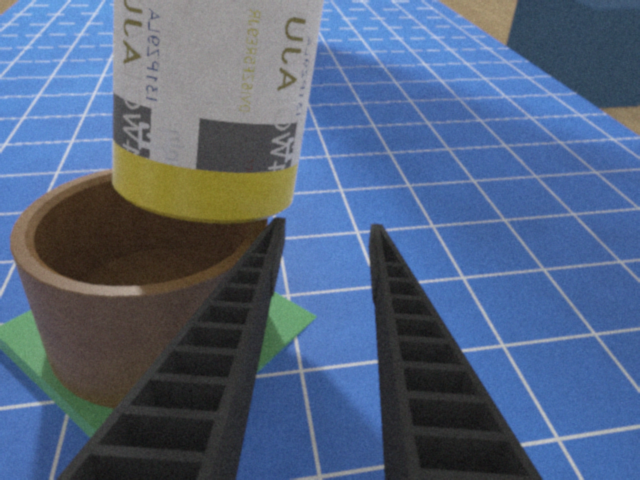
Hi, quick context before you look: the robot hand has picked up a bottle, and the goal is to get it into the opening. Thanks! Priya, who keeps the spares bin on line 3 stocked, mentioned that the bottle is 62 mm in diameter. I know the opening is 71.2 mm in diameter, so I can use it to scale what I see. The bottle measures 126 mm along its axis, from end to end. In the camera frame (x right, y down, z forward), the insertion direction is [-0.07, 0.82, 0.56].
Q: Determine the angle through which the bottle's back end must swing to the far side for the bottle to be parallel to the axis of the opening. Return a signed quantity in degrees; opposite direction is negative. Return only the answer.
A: -9
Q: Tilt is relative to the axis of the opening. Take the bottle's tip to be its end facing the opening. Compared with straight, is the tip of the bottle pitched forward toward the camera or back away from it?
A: The tip is pitched forward toward the camera.
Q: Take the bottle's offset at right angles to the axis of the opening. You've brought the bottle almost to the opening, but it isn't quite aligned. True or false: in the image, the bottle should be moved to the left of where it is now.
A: True
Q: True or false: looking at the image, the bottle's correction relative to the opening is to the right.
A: False
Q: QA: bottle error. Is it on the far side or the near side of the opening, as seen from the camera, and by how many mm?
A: Far side, 4 mm
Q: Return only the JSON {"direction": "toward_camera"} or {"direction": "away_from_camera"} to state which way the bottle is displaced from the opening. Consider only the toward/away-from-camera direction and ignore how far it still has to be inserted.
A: {"direction": "away_from_camera"}
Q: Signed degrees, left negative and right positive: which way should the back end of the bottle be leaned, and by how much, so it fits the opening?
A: -8°
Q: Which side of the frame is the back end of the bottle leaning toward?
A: Right
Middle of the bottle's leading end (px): [206, 191]
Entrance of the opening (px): [147, 216]
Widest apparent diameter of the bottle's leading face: 168 px
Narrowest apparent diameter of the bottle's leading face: 54 px
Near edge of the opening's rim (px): [147, 280]
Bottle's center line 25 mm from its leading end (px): [212, 121]
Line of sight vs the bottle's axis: 71°
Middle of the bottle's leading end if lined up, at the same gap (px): [144, 201]
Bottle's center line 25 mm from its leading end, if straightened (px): [201, 124]
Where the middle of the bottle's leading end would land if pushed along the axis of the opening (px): [207, 206]
